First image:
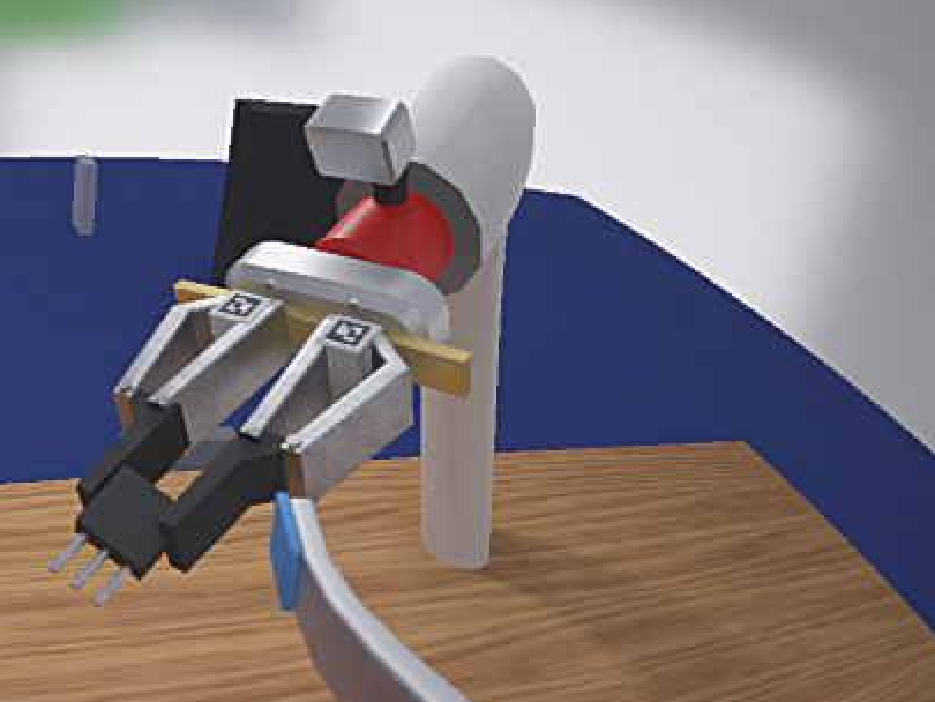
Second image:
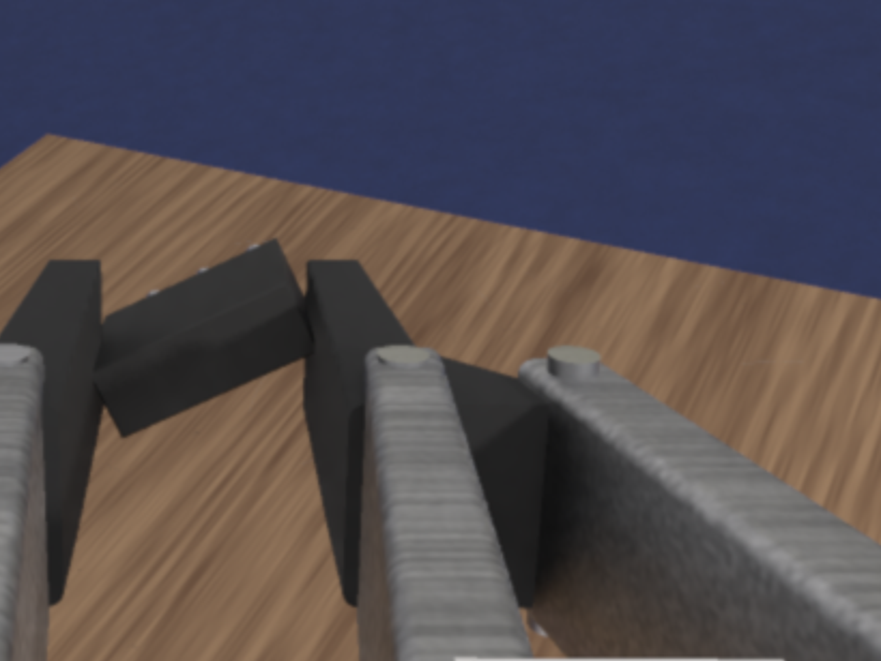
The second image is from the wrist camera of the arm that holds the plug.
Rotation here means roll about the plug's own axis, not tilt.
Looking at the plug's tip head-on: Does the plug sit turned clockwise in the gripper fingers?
yes
